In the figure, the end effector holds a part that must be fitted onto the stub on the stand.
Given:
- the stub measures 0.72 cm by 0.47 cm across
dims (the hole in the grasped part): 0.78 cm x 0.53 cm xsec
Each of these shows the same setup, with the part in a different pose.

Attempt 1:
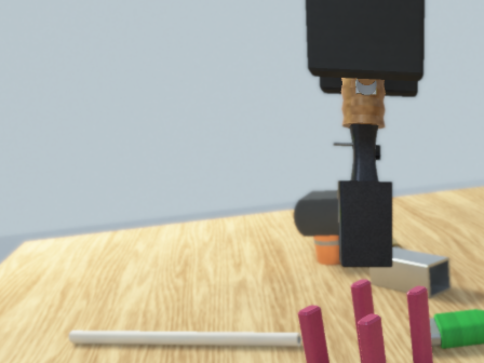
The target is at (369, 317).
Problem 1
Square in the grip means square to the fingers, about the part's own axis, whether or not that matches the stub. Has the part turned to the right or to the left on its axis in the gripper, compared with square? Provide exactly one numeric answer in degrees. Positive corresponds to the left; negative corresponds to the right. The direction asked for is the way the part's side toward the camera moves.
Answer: -6
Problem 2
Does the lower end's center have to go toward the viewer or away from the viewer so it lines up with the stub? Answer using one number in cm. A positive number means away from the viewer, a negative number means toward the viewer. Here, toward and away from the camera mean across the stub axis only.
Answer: 0.5
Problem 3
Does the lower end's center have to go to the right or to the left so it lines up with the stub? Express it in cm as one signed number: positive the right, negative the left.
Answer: -0.1
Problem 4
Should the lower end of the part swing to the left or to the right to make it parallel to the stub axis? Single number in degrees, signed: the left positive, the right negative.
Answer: -6
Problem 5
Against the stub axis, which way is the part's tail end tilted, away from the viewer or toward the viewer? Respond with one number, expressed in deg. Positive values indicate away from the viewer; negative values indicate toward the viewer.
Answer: 10
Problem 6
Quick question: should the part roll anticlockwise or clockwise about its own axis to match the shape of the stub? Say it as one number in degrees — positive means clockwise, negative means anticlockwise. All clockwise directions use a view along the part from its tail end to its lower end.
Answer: 41
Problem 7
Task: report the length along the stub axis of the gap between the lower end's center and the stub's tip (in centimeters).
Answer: 1.7

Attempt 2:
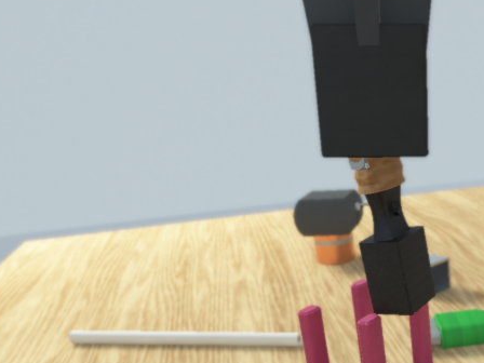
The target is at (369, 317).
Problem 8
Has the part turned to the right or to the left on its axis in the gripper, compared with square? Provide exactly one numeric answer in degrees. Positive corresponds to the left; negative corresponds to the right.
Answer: 27
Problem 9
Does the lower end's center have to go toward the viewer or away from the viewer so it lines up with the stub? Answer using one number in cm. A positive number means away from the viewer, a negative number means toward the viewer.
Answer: -0.5
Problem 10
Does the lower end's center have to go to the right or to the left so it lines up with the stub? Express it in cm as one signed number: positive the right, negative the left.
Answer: -1.1
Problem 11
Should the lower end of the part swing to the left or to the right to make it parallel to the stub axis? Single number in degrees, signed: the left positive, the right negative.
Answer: 5
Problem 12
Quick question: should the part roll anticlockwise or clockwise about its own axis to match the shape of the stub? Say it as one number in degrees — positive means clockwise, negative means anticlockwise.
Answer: 3
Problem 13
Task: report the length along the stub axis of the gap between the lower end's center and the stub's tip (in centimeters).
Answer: 0.1

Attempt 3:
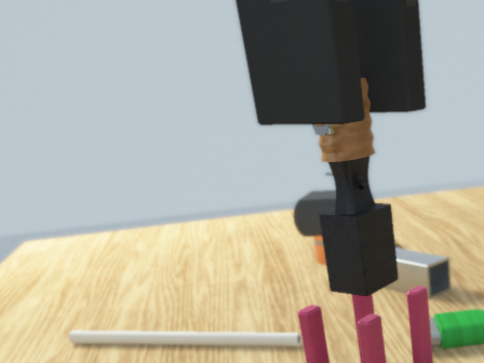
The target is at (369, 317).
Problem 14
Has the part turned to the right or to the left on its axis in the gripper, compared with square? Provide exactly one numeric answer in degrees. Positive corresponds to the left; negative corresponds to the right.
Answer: 0
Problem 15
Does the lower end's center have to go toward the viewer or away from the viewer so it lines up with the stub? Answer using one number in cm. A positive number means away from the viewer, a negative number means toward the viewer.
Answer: 0.0
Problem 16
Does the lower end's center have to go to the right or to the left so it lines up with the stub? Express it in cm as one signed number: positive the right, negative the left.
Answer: 0.0
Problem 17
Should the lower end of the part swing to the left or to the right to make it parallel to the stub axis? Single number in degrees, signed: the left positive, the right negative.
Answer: 0
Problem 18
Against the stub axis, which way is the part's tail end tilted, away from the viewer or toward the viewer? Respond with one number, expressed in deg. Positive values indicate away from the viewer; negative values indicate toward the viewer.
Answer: 0
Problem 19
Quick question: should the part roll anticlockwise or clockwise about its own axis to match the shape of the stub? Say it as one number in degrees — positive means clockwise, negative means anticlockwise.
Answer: 0
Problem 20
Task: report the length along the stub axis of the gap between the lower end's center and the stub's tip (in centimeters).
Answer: 0.9

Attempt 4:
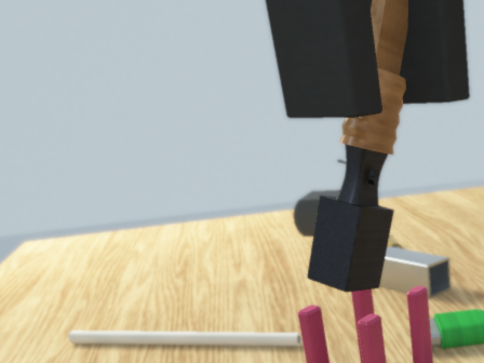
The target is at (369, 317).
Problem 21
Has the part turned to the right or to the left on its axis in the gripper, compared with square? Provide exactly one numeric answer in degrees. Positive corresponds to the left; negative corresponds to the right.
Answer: -13
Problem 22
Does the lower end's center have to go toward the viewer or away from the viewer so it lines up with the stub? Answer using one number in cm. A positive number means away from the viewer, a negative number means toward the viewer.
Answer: 0.8
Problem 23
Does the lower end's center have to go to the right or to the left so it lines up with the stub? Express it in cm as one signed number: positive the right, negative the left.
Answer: 0.5
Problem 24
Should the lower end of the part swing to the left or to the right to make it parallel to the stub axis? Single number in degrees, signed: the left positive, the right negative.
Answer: -17
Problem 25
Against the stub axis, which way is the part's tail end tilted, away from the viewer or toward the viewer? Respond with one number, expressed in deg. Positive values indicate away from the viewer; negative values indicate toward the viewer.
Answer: 5
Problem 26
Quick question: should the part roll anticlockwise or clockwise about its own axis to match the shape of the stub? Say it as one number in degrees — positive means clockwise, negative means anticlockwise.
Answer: 1
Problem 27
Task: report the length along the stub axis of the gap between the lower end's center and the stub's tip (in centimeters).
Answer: 1.3
